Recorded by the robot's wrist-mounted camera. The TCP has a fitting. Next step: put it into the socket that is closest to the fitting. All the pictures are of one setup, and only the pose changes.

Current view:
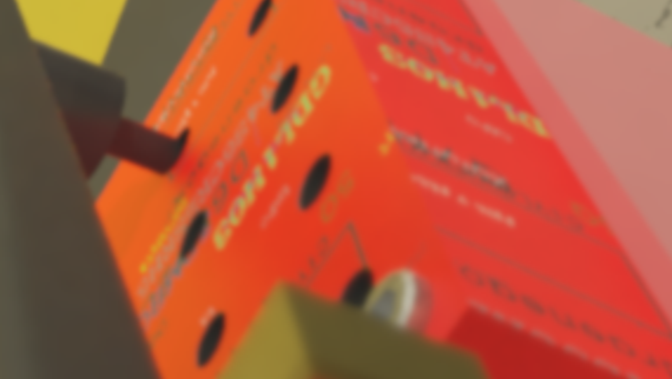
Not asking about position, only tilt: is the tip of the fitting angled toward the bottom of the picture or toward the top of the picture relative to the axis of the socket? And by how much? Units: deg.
3° up
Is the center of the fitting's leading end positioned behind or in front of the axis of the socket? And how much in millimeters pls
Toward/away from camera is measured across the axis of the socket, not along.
0.4 mm behind
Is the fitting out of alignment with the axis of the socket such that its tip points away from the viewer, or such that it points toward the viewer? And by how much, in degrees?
3° away
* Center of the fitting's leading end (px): [170, 157]
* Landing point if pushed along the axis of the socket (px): [172, 158]

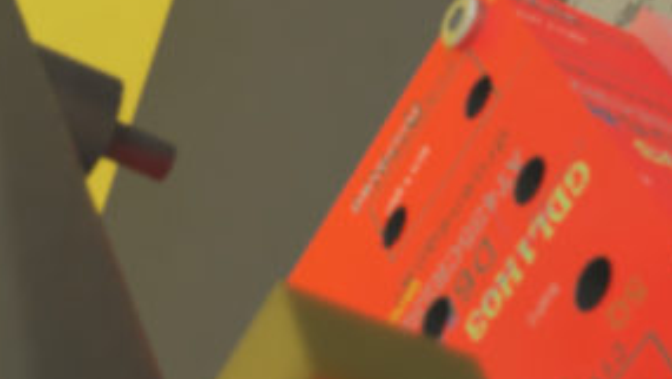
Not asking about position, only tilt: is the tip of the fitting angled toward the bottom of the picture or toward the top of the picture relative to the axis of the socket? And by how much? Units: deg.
1° down
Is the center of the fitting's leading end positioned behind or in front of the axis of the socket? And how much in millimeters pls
0.7 mm in front
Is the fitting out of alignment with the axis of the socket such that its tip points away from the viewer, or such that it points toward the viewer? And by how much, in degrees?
0°
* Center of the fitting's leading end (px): [167, 163]
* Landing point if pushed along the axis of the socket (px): [386, 253]

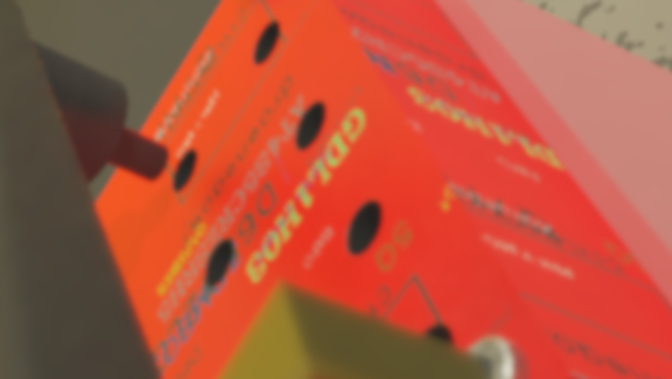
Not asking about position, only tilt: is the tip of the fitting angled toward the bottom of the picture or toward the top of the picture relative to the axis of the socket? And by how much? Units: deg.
1° down
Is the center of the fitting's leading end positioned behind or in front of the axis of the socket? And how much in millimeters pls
1.1 mm in front
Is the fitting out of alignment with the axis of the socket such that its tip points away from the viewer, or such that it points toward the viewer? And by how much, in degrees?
5° away
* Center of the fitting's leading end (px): [158, 163]
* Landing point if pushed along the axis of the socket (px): [186, 175]

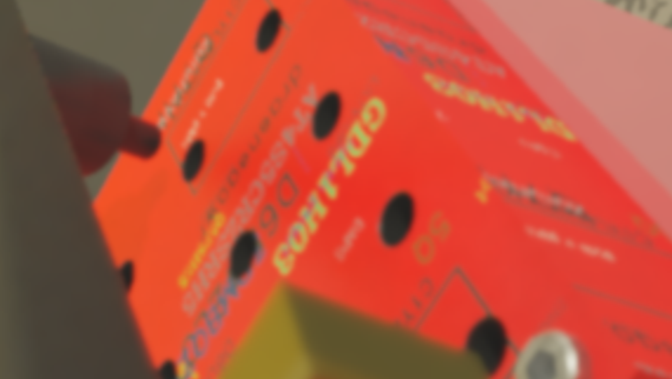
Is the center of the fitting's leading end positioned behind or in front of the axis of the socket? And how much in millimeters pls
2.9 mm behind
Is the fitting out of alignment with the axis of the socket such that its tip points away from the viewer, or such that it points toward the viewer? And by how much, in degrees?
13° away
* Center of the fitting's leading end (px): [150, 142]
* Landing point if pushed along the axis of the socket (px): [183, 153]

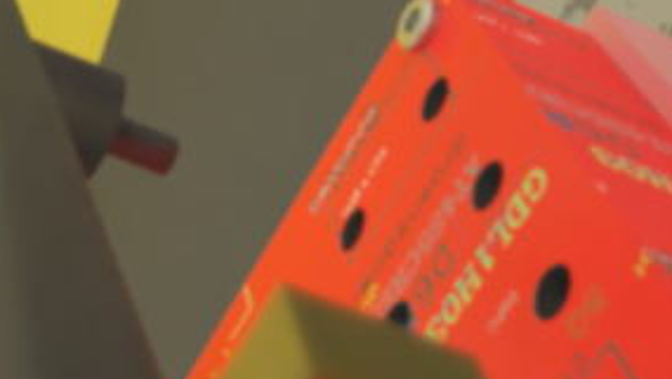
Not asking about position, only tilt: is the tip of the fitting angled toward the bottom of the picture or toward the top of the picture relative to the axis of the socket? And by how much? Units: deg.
0°
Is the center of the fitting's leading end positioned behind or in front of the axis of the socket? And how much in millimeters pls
0.0 mm
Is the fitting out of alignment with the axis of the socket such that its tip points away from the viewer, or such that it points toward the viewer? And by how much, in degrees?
0°
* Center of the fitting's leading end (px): [170, 157]
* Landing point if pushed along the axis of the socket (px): [352, 229]
